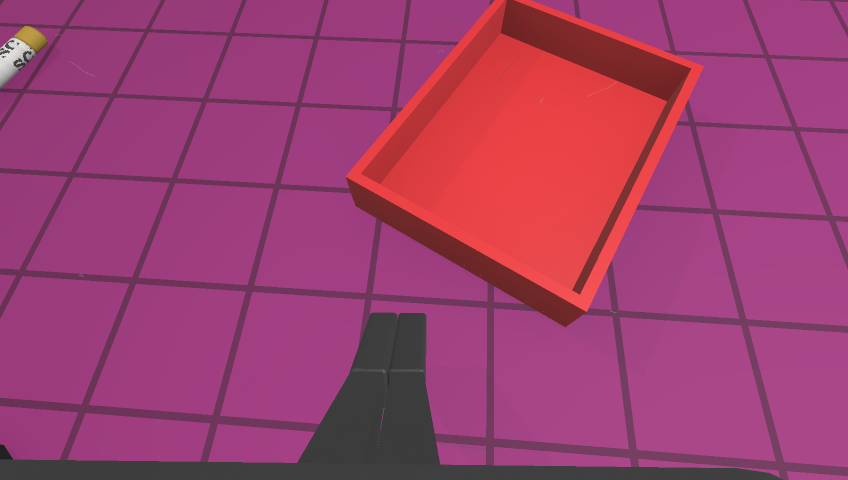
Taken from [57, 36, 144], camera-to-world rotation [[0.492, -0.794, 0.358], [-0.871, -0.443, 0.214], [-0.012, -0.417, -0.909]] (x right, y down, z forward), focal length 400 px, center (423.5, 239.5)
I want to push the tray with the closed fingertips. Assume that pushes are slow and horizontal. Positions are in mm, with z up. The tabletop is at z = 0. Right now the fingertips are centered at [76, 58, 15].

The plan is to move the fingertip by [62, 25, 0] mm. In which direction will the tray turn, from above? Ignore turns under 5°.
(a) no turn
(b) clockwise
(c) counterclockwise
b

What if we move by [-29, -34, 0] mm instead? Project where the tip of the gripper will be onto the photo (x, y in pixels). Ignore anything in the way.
[447, 479]
